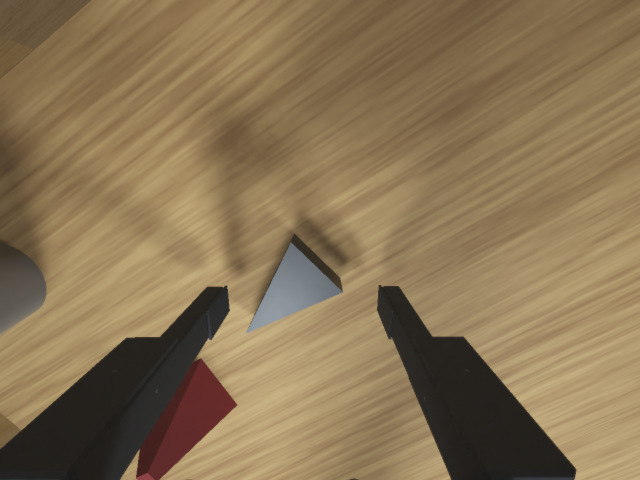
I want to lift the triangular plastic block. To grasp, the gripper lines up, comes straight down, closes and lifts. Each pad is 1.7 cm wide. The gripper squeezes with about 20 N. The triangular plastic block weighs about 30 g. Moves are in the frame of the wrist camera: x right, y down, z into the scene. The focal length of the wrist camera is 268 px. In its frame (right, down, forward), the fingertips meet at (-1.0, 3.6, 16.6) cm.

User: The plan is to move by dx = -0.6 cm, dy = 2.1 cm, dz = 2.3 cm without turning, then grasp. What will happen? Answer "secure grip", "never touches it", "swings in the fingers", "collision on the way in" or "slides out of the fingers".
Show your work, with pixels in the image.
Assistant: Open fingertips: (230, 321) and (361, 320)
Their height above the table: 0.7 cm
Way in: clear.
The fingers overlap it by 1.5 cm from their tips.
Width at the pads: 1.4 cm
Once gripped, the pads press on it about 20° from head-on.
Weight: about 30 g
Center of mass: (294, 283), 3.6 cm horizontally from the middle of where it's gripped
The pads can hold that.
Answer: secure grip

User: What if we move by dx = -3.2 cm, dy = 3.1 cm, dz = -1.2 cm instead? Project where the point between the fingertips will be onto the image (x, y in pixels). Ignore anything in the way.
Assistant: (246, 356)

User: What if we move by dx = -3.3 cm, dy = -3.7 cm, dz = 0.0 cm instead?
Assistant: (250, 237)
